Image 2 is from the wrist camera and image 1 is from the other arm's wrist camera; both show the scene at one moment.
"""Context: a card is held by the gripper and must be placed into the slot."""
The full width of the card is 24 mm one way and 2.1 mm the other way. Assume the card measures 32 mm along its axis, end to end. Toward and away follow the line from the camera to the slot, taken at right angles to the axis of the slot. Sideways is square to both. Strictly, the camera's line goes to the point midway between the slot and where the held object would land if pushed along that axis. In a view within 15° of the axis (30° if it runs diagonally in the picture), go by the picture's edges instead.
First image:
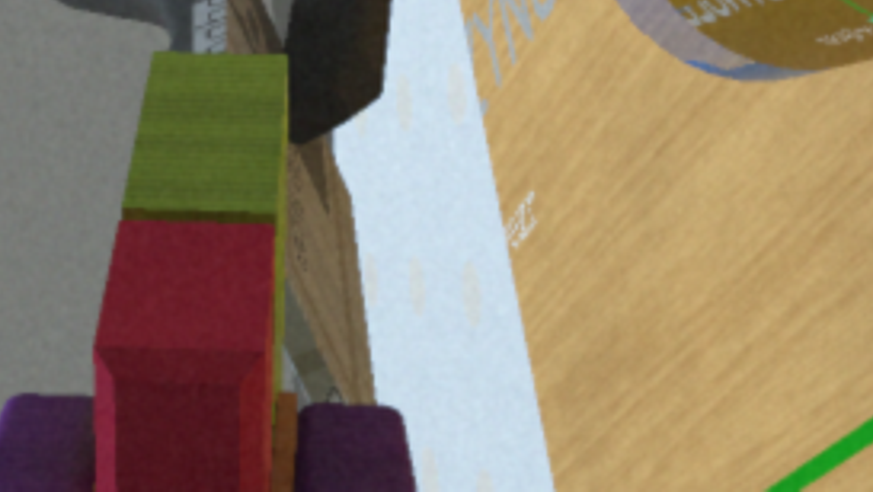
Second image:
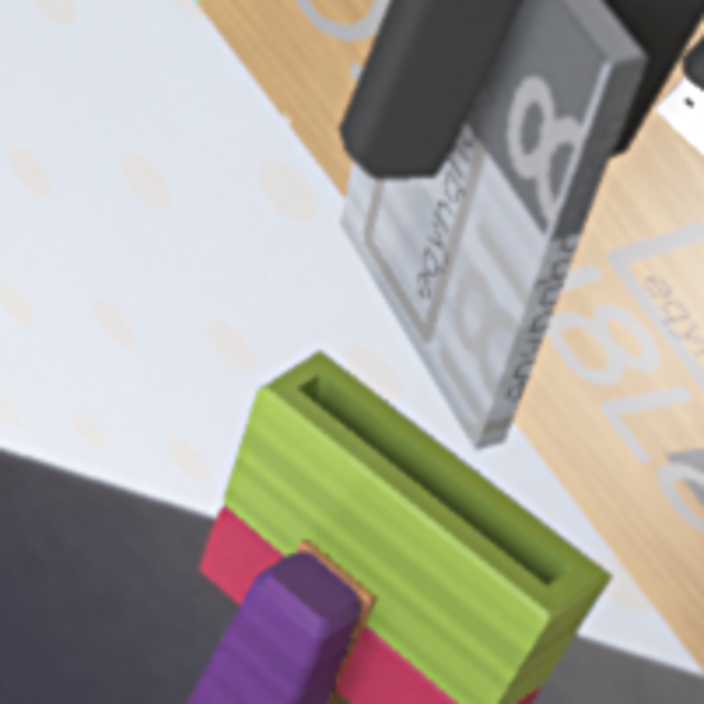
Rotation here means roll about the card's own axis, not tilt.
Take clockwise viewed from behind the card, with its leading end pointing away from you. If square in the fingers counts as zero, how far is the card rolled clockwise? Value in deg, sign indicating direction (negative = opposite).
-11
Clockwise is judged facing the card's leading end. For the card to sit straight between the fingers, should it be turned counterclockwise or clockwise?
counterclockwise
